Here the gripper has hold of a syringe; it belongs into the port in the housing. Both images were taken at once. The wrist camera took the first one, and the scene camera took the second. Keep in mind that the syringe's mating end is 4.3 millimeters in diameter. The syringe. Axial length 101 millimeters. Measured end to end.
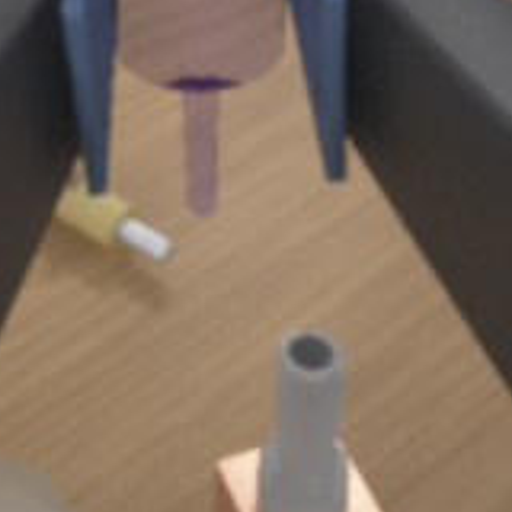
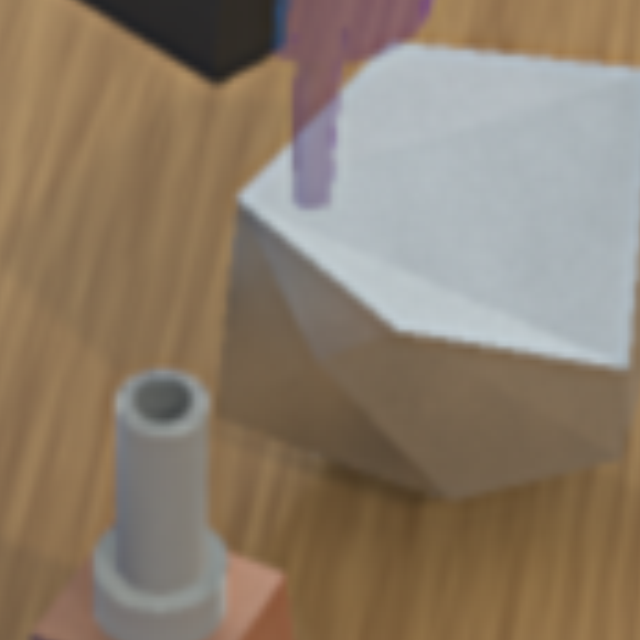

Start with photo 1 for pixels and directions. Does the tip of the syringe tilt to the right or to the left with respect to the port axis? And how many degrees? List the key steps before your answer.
Tip at (202, 207)
20 mm back along its center line: (200, 67)
If it were straight, that would be at (202, 66)
The difference has a component of 2.2 px to the left
At about 9.02 px/mm, that's 2.2 / 9.02 = 0.2 mm
Its back end leans asin(0.2 / 20) = 1° that way, so its tip points to the right
Answer: Right, 1 degree

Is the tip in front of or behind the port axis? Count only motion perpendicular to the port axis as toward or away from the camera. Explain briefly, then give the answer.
Photo 1: tip at (202, 207), port at (310, 352)
Photo 2: tip at (311, 197), port at (162, 399)
Let g be the gap along the axis, d the offset away from photo 1's camera, and s the offset to the right in photo 1
s ≈ -13.6 mm
In photo 1 it looks 14.6 mm out along the axis: 0.68 g + 0.73 d + 0.05 s = 14.6
In photo 2 it looks 17.8 mm out along the axis: 0.7 g - 0.57 d - 0.43 s = 17.8
Solving: g = 19.4 mm, d = 2.9 mm
Answer: Behind

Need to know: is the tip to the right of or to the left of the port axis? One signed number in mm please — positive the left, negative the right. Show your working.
Tip at (202, 207), port at (310, 352)
Gap along the axis ≈ 19.3 mm
Pushed straight in, it lands at (202, 326)
Its miss has a component of 109.5 px to the left
Scale that way ≈ 8.06 px/mm
Offset = 109.5 / 8.06 = 13.6 mm
Answer: 13.6

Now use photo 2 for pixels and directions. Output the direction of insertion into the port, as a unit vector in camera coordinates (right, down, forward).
[-0.11, 0.73, 0.68]

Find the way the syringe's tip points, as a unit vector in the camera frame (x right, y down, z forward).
[-0.11, 0.74, 0.67]

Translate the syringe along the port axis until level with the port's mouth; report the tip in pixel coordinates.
(304, 353)
